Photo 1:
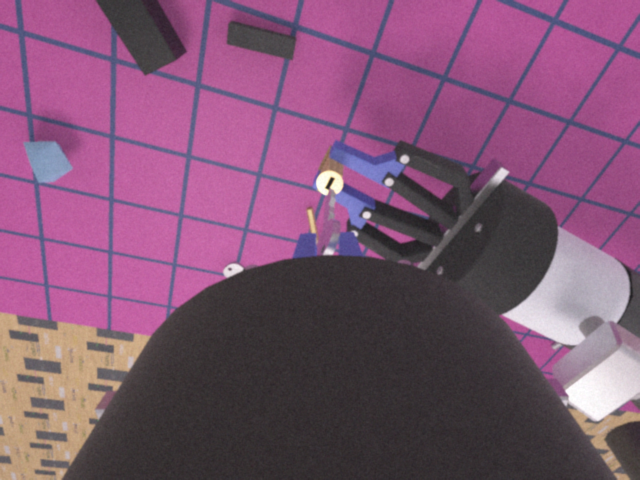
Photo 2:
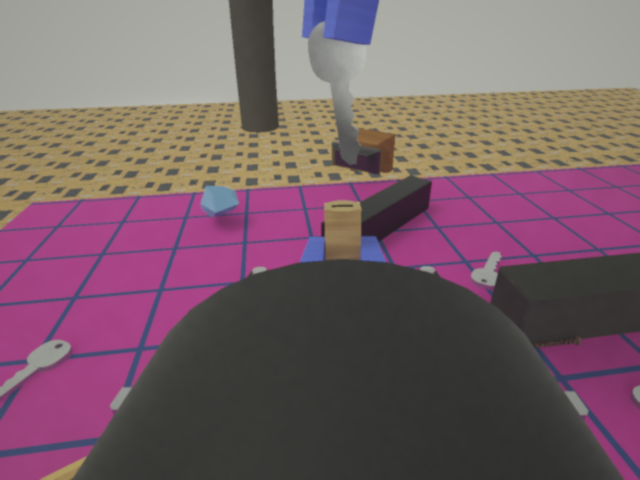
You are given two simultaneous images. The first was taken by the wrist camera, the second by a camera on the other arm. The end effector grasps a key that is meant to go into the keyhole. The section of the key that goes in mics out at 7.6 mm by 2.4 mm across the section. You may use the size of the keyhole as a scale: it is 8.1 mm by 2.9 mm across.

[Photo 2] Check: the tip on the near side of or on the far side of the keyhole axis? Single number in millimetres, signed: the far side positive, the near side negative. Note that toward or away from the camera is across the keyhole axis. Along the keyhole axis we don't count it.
0.4
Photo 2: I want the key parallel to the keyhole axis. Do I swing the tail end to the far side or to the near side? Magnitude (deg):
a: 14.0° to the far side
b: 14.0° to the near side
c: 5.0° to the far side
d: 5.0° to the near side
c
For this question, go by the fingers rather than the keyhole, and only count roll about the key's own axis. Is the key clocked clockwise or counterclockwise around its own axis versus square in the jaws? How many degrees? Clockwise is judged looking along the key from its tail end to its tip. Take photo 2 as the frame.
clockwise, 26.3°
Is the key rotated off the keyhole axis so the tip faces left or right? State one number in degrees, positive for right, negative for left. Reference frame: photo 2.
8.2
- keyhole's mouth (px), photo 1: (329, 183)
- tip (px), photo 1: (331, 190)
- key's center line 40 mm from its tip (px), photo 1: (327, 246)
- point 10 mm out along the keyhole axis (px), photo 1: (328, 191)
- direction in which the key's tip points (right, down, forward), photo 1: [0.05, -0.67, 0.74]
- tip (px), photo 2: (352, 163)
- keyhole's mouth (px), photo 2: (342, 205)
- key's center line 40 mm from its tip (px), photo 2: (335, 41)
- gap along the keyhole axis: 16.1 mm
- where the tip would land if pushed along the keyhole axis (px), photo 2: (352, 205)
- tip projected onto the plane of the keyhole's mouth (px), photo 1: (332, 177)
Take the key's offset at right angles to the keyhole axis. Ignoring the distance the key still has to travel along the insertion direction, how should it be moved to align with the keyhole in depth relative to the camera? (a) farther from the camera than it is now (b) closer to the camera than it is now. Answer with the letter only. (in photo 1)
a
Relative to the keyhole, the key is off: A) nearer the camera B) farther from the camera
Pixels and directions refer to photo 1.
A
